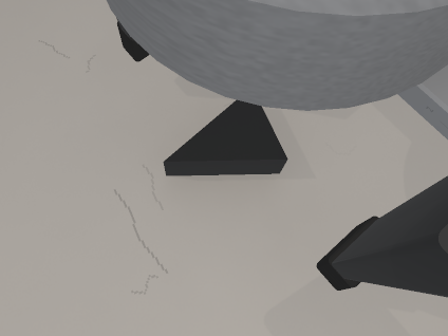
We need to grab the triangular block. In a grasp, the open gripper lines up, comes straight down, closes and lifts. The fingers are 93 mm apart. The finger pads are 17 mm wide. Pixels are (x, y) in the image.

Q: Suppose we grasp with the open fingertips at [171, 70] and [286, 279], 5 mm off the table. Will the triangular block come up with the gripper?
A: Yes
